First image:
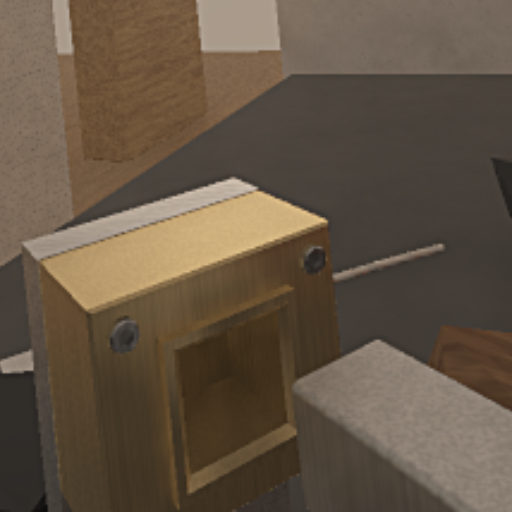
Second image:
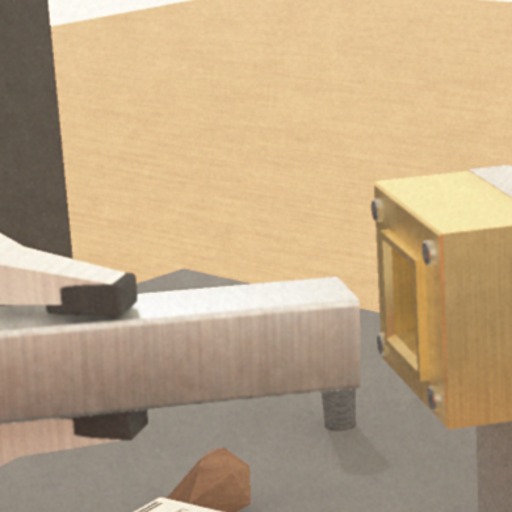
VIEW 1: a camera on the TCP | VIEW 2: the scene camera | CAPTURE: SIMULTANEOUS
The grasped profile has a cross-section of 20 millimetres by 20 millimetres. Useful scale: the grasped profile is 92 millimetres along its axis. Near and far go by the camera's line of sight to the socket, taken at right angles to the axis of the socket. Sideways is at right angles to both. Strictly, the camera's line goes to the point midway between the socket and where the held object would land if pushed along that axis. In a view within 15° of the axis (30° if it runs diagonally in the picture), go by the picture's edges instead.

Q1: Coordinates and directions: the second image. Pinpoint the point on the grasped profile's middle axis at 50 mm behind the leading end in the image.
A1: [118, 353]

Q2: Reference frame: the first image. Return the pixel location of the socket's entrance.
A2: [240, 393]

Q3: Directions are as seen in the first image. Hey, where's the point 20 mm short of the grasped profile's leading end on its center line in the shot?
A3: [444, 491]

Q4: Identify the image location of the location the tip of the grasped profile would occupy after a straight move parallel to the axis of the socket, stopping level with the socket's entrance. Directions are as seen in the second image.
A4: [413, 323]

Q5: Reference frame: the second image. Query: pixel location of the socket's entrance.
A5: [399, 304]

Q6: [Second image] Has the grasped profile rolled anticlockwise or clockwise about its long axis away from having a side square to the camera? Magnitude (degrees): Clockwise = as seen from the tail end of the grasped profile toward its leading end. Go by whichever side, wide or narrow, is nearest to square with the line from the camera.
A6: Clockwise, 18°

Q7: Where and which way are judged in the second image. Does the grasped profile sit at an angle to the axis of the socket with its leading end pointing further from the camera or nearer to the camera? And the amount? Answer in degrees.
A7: Further, 1°

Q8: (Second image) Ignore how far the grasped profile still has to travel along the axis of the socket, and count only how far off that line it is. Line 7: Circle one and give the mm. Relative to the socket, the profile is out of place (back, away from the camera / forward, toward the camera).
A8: Forward, toward the camera, 9.7 mm

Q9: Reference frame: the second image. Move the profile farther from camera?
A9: Yes

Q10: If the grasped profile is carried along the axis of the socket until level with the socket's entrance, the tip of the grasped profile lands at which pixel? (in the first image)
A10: [288, 377]

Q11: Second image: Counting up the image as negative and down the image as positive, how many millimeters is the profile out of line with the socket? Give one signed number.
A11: +4.6 mm

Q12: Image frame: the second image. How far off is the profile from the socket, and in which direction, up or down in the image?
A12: 4.6 mm down

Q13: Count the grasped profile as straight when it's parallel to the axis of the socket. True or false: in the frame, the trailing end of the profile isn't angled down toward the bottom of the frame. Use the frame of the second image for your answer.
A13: True

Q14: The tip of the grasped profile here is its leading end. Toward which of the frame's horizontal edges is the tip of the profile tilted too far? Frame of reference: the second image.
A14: Toward the bottom edge

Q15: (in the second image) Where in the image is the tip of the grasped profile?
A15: [347, 331]

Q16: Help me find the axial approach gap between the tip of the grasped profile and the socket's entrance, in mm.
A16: 15.0 mm

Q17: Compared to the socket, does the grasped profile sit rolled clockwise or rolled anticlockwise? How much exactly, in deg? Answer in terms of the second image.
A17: 0°

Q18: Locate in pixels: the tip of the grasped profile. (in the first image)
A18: [346, 421]

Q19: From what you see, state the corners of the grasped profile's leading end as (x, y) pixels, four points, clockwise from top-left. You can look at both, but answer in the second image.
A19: [335, 275], [359, 300], [360, 390], [336, 361]

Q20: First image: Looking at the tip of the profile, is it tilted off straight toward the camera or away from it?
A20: Away

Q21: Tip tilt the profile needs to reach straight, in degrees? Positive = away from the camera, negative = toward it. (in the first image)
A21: -2°

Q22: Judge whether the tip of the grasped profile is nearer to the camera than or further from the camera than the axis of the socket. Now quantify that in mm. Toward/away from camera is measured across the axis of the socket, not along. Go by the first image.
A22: Further, 7.9 mm
